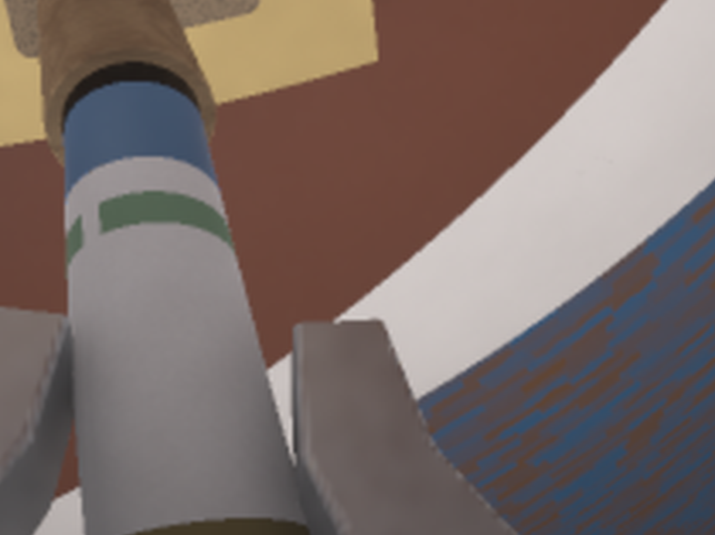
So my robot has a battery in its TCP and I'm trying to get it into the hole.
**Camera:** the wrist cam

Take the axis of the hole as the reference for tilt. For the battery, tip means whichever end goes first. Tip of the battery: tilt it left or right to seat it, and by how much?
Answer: Left by 5.0°
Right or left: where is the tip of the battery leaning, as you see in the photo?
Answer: right
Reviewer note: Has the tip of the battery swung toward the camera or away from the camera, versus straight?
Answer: The tip has swung 9.0° toward the camera.
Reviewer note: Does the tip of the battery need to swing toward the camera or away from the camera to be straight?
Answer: The tip needs to swing 9.0° away from the camera.
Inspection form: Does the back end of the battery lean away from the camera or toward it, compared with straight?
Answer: The back end leans 9.0° away from the camera.
